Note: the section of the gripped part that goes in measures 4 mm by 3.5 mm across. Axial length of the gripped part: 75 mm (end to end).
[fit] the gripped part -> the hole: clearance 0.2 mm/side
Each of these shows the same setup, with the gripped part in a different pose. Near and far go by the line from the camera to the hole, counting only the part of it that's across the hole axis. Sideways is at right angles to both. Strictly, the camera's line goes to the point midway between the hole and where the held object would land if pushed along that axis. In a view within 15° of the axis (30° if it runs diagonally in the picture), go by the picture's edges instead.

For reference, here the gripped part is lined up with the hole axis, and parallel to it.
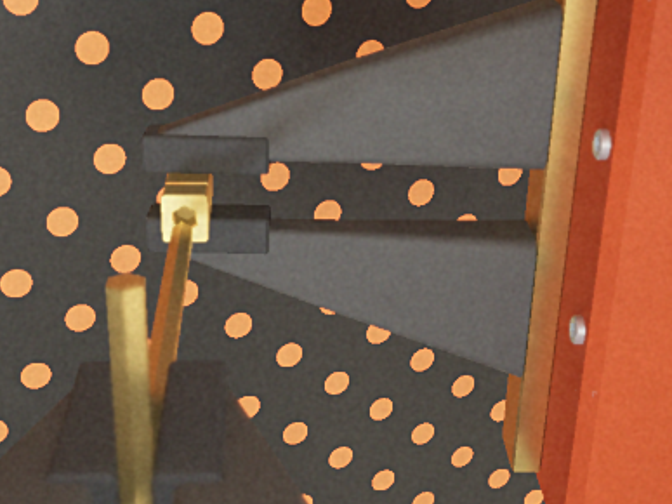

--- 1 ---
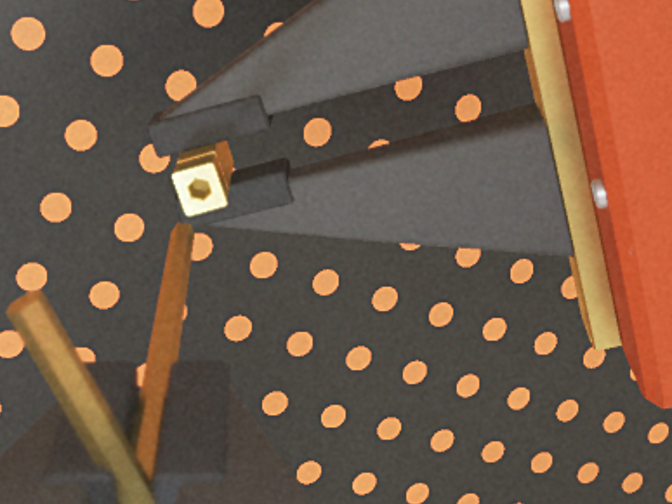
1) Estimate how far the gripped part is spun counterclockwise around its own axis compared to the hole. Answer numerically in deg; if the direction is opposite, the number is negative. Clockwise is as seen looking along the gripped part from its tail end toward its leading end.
5.9
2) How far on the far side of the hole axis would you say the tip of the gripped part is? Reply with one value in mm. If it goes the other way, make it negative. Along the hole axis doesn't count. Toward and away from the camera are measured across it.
1.4
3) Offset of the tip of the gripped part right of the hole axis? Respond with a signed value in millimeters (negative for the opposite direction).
-0.9
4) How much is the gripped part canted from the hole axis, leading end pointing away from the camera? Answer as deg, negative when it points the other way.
1.5
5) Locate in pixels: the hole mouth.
x=199, y=189

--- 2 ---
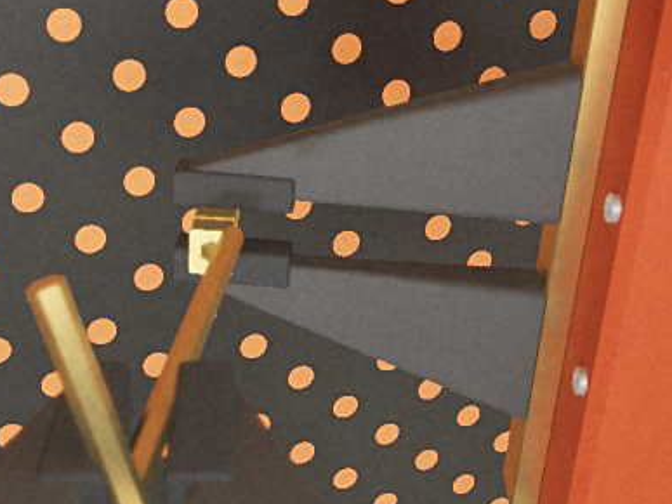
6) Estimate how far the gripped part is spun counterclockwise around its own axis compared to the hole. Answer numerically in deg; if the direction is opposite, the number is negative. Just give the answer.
18.5
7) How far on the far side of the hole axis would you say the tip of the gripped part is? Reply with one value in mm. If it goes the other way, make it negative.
-9.5
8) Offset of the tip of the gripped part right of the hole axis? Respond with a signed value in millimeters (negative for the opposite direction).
3.3
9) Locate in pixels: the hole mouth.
x=211, y=252

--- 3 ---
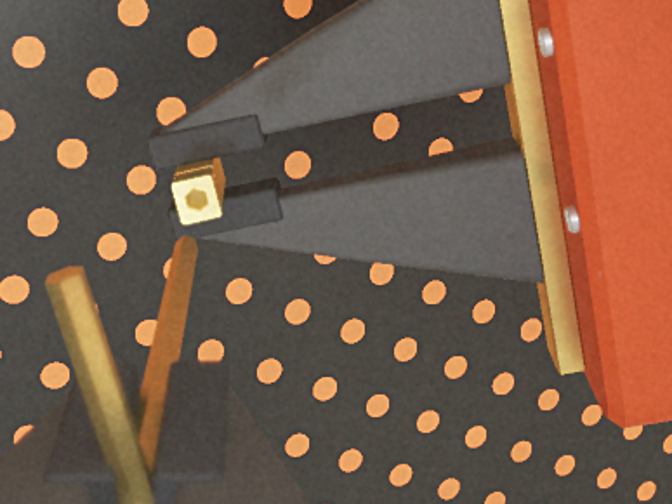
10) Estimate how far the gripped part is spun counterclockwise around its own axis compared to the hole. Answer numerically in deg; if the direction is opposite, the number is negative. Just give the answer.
0.0
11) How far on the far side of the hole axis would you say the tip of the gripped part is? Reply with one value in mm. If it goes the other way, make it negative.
-0.1
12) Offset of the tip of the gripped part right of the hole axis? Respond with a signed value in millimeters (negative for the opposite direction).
-0.1
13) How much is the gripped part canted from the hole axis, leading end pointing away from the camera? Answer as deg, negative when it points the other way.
0.0
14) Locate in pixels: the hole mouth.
x=196, y=200

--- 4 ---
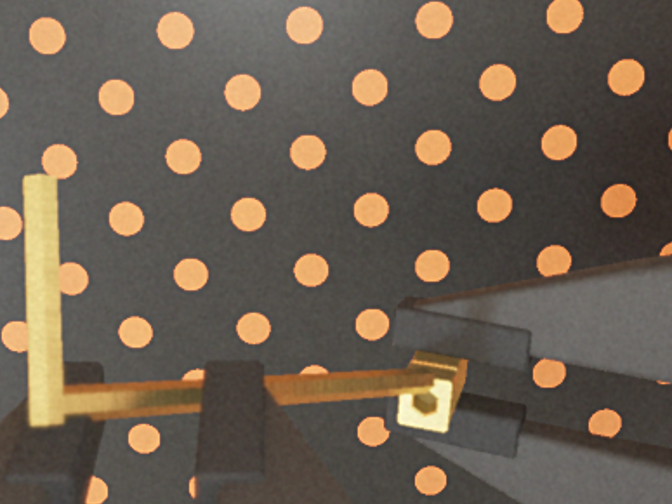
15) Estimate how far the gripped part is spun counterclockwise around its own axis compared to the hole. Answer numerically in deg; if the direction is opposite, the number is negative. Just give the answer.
18.2
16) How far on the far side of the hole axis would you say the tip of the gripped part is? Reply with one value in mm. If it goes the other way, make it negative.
-4.3
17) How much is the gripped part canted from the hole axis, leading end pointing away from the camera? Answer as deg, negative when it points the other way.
3.8
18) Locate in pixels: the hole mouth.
x=424, y=403

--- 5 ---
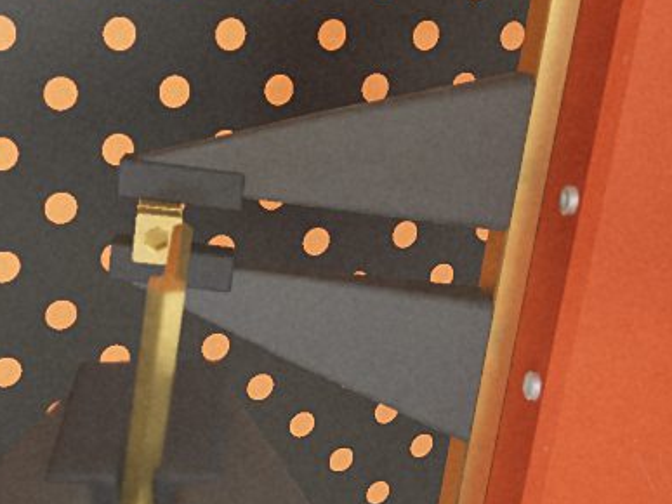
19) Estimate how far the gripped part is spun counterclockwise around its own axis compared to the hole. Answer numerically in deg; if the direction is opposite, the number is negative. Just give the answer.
-1.2
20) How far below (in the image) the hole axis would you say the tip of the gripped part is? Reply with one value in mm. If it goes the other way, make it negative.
-2.6
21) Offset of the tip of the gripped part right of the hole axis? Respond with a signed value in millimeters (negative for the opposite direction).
4.5
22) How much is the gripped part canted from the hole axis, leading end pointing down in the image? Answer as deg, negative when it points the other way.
-8.9
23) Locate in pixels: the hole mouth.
x=157, y=239

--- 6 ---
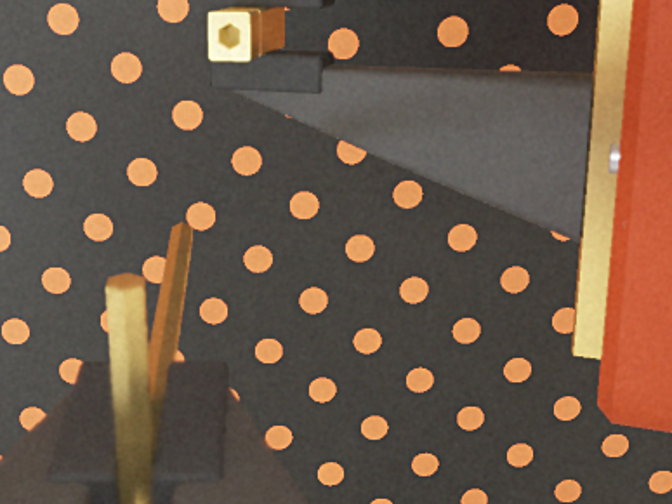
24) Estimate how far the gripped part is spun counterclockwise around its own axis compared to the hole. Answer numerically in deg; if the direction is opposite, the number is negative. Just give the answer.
-1.5
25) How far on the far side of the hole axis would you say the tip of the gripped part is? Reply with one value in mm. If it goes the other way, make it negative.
15.5
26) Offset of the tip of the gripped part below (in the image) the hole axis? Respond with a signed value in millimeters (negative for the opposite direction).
27.0
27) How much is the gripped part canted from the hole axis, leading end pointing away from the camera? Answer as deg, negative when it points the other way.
13.0
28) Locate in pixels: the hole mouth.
x=229, y=36

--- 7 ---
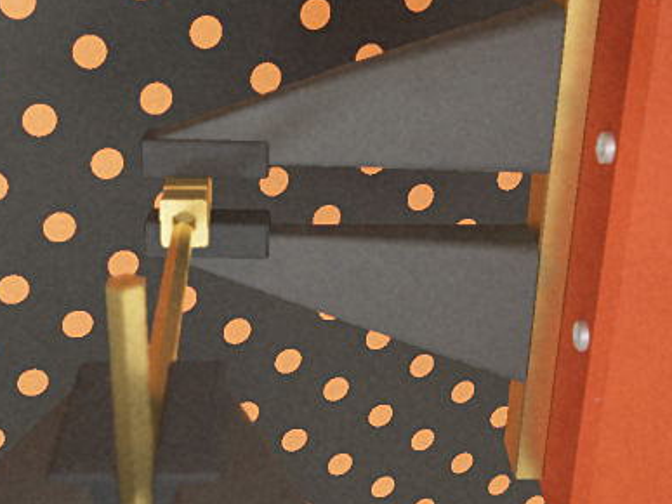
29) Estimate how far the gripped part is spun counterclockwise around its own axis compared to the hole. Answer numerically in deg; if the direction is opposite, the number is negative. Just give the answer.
0.0
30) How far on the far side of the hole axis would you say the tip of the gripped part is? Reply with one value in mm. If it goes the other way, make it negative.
0.0
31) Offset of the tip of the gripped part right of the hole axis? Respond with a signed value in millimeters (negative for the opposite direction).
0.0
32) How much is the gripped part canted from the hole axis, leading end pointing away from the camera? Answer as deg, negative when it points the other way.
-0.4
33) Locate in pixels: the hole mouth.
x=184, y=223
